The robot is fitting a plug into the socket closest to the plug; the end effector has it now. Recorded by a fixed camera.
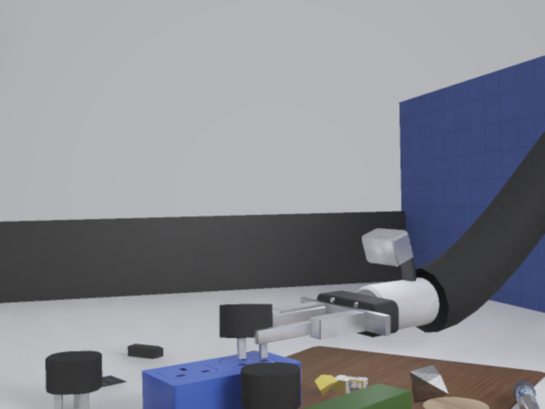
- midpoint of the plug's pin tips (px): (246, 358)
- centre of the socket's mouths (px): (247, 360)
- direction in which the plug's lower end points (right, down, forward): [0.02, 0.99, -0.16]
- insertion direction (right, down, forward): [0.02, 1.00, 0.01]
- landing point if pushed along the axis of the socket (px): (246, 360)
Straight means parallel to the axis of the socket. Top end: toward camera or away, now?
away
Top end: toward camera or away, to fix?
toward
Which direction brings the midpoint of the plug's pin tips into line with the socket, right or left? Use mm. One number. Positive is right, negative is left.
+0.6
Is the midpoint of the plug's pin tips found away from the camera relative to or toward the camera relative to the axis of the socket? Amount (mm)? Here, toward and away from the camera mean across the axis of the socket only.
Unclear from this view: probably between 4.0 mm toward and 12.0 mm away. I'd look again from closer, or from another side.
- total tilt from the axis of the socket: 10°
